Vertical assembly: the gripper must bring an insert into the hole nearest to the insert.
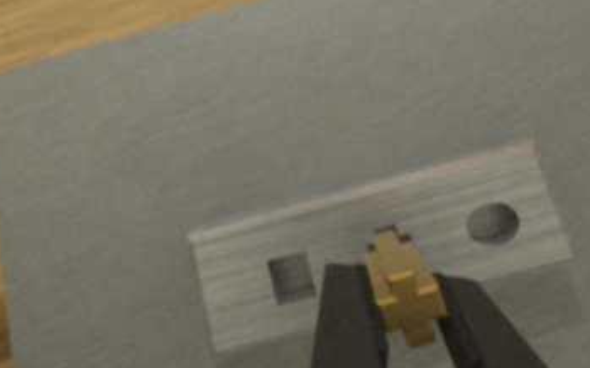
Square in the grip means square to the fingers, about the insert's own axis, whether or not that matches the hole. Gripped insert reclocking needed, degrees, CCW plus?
-21°

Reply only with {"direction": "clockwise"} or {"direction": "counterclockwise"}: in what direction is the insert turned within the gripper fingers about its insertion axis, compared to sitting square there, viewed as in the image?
{"direction": "counterclockwise"}

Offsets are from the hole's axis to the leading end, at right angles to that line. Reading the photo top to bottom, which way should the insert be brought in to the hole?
Toward the bottom

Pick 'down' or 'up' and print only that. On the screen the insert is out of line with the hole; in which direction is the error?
up

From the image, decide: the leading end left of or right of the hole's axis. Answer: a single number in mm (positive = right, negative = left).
-3

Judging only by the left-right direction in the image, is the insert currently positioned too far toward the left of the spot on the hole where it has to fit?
Yes

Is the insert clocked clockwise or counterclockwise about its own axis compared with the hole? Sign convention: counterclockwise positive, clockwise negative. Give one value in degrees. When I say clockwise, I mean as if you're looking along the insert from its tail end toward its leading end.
+1

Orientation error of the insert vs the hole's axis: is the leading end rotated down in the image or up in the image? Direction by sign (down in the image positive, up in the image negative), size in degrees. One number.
0

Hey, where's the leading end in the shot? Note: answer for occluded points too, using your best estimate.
[390, 259]

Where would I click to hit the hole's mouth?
[391, 251]

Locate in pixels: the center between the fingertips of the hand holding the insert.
[397, 282]

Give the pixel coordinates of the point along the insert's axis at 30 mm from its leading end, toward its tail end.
[406, 298]

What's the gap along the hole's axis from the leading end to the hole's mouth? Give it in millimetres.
Hard to tell from nearly end-on: roughly 18 to 38 mm. A look from the side would help.

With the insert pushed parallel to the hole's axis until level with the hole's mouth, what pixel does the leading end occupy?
[380, 235]

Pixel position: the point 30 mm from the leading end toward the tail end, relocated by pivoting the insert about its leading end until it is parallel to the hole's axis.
[406, 298]

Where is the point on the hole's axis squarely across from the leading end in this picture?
[404, 278]

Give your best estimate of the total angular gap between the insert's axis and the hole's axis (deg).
0°
